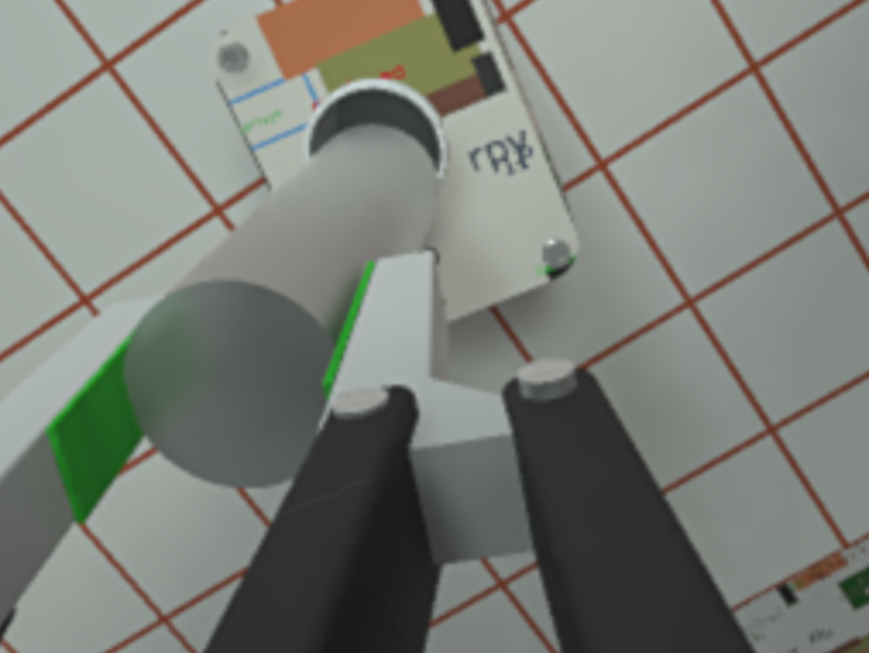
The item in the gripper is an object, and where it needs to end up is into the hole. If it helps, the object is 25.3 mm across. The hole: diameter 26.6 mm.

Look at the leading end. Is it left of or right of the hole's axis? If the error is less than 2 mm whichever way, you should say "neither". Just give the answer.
neither
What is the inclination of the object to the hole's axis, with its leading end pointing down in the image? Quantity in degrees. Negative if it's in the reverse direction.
-1
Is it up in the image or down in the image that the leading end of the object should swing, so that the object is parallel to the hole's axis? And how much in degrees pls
1° down
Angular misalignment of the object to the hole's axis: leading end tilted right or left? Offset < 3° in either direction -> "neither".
Right
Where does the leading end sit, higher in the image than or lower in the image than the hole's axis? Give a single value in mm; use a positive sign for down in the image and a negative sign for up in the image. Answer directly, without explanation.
5
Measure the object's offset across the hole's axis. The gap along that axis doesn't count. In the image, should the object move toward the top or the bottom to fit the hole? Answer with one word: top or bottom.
top
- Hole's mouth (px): (374, 154)
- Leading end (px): (374, 189)
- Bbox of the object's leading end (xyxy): [310, 124, 439, 251]
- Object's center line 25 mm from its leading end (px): (349, 224)
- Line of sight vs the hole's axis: 13°
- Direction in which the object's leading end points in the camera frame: [0.06, -0.31, 0.95]
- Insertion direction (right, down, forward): [0.00, -0.29, 0.96]
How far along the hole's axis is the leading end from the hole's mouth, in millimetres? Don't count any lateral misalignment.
Can't tell exactly from nearly end-on: probably 4 to 27 mm. A side view would help.
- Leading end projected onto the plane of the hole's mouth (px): (380, 177)
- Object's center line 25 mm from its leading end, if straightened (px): (359, 222)
